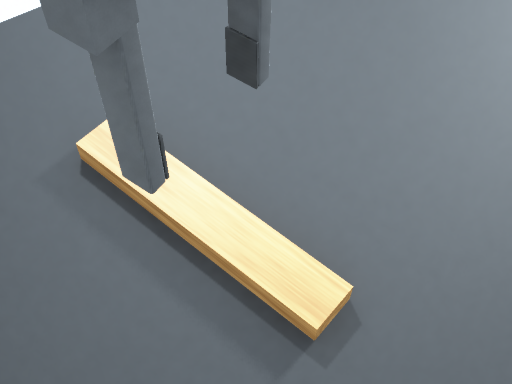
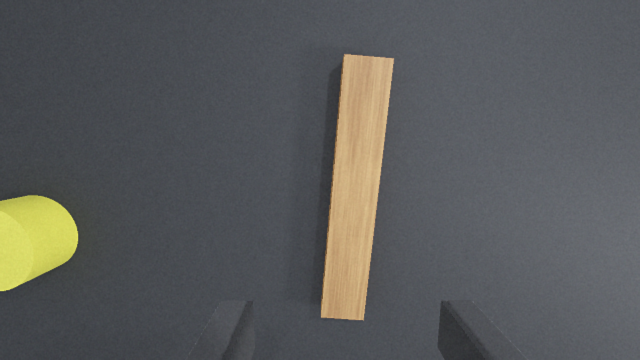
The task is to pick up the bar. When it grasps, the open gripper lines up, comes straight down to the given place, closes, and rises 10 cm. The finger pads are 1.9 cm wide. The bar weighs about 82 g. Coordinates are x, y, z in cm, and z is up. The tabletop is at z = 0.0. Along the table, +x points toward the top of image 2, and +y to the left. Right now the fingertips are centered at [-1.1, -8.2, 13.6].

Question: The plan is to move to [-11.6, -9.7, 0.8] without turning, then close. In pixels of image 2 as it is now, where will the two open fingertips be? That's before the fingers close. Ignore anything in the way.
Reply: [309, 329] and [383, 329]

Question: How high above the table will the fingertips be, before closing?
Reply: 0.8 cm

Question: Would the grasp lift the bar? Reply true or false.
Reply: false

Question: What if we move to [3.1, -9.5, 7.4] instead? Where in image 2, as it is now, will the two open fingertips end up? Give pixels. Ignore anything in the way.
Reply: [300, 181] and [417, 181]

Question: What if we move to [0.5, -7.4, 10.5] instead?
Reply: [252, 246] and [395, 246]

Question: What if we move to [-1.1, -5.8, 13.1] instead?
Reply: [194, 314] and [368, 313]

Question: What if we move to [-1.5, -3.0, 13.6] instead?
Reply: [111, 332] and [295, 332]

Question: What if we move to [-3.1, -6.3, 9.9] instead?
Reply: [236, 308] and [367, 308]

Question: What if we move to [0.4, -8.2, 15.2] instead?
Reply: [239, 312] and [465, 311]

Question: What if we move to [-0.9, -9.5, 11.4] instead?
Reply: [294, 283] and [444, 283]
